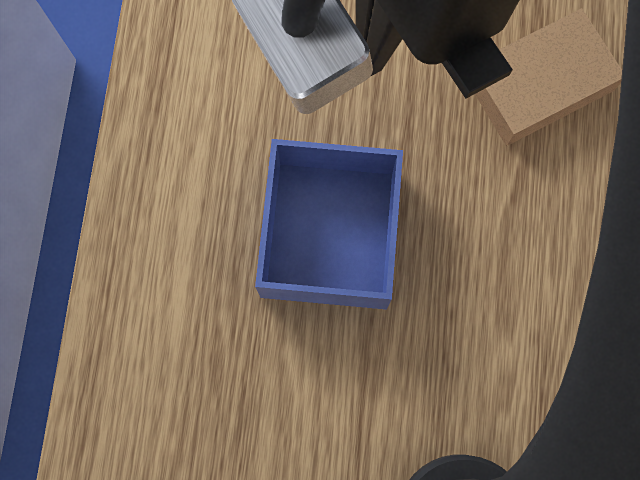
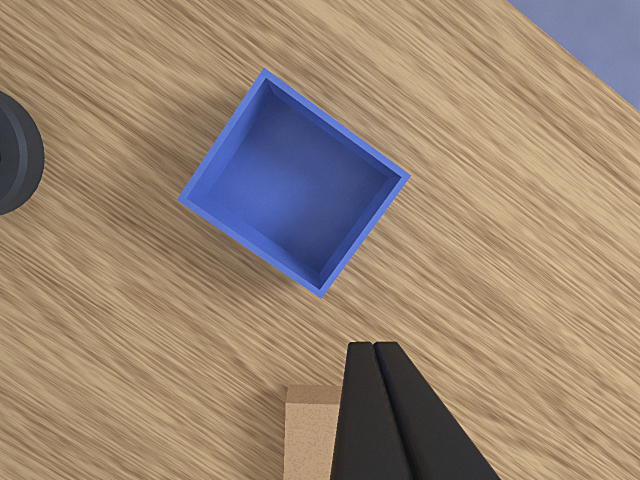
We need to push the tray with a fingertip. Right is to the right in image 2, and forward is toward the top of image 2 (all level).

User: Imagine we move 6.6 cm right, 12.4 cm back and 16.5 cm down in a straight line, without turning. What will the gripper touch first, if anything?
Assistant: Nothing
